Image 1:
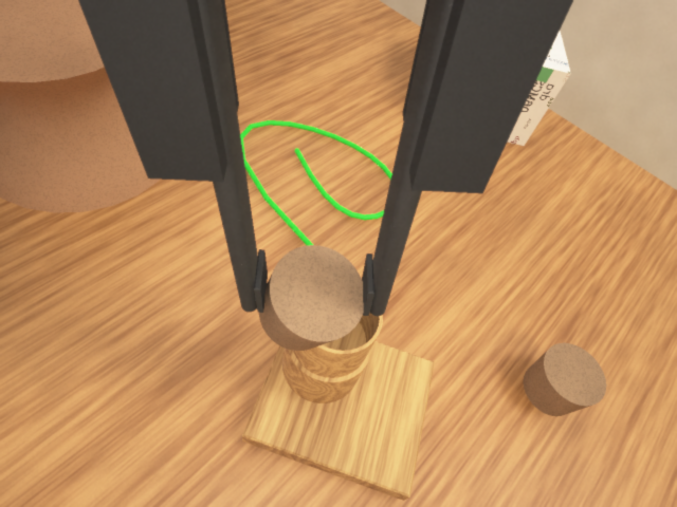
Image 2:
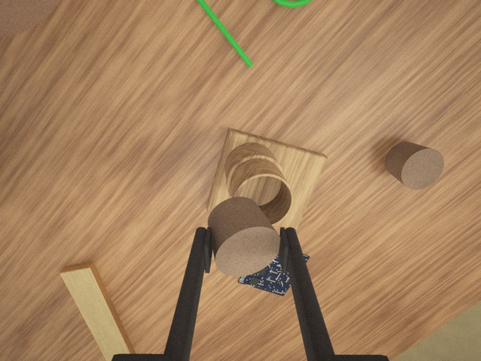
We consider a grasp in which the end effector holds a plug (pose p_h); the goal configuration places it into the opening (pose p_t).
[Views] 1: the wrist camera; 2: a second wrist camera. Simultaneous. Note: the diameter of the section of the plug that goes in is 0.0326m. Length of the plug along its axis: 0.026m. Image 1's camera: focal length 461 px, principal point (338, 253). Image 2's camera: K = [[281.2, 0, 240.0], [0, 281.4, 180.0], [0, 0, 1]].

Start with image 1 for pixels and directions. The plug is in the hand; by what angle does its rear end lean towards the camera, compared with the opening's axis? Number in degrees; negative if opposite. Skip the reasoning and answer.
8.3
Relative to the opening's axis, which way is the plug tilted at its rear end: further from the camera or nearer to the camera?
nearer
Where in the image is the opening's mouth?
(340, 312)
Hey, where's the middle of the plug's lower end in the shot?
(297, 311)
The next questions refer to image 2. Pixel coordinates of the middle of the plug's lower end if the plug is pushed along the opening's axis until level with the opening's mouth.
(233, 211)
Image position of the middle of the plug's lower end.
(234, 218)
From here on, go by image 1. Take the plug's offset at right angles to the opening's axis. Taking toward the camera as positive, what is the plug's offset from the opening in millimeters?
9.2 mm
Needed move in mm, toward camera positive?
-9.2 mm
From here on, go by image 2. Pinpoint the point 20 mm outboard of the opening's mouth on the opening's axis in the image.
(270, 220)
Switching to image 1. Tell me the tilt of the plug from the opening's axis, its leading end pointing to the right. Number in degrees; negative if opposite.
-13.9
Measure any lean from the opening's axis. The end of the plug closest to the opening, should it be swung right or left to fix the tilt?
It should be swung right.
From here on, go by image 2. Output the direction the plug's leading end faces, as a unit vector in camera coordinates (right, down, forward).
[-0.30, -0.55, 0.78]
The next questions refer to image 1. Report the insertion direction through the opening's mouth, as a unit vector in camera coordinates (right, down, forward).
[-0.17, 0.57, 0.81]
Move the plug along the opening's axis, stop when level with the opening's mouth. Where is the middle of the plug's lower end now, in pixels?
(295, 320)
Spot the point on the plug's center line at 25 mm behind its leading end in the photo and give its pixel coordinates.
(318, 292)
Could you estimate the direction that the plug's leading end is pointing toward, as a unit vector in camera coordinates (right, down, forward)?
[-0.36, 0.37, 0.86]
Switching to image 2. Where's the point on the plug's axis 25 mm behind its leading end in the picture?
(248, 251)
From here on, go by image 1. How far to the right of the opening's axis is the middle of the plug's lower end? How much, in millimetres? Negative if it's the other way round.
-16.7
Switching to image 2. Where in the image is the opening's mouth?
(263, 202)
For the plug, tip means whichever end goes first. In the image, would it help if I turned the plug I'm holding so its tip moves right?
Yes
